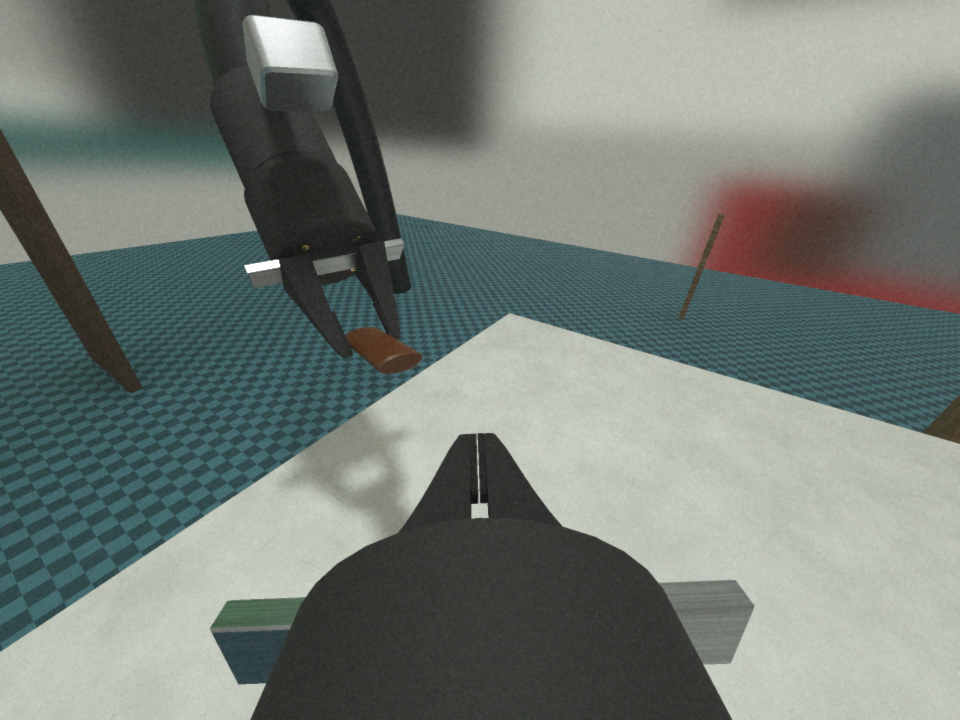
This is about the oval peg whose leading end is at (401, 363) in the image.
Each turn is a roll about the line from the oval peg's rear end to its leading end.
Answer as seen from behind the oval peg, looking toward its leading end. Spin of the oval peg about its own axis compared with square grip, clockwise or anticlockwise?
Anticlockwise
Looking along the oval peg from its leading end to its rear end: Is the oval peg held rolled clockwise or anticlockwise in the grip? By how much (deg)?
5 degrees clockwise
